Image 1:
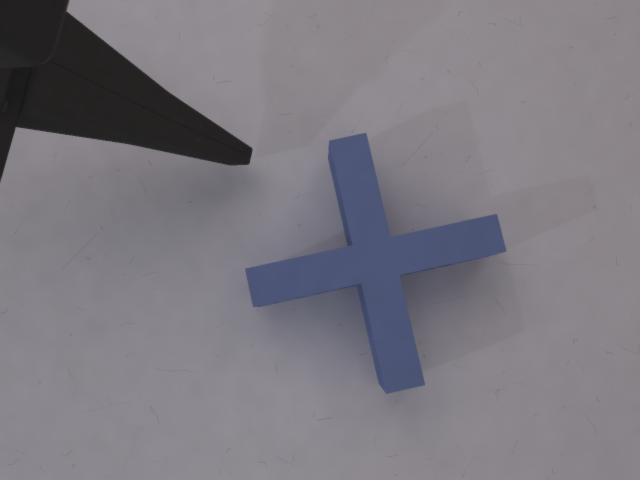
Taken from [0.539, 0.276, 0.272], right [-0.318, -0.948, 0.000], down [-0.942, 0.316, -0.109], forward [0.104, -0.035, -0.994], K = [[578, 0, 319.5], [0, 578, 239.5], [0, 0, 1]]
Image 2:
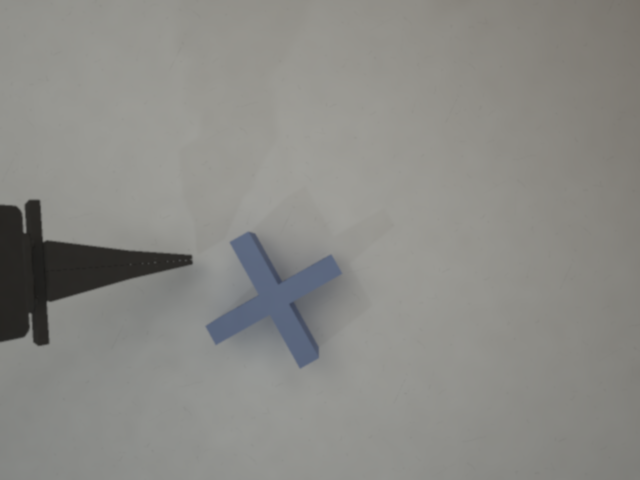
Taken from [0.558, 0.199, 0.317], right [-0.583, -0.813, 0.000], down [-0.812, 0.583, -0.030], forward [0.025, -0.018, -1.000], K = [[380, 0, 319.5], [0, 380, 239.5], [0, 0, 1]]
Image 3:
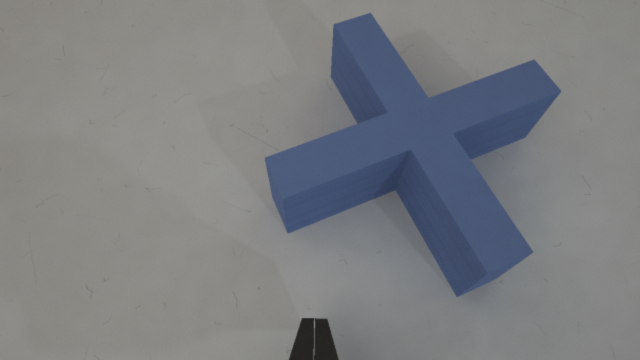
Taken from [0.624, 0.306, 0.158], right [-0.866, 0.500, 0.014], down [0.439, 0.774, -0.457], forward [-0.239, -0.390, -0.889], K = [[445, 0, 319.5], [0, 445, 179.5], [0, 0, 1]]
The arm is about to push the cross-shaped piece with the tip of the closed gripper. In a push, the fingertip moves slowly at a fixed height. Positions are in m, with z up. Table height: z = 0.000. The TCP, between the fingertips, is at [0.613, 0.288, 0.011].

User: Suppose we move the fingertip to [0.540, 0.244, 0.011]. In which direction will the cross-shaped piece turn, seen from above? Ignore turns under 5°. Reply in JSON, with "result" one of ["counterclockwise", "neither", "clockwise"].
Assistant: {"result": "neither"}
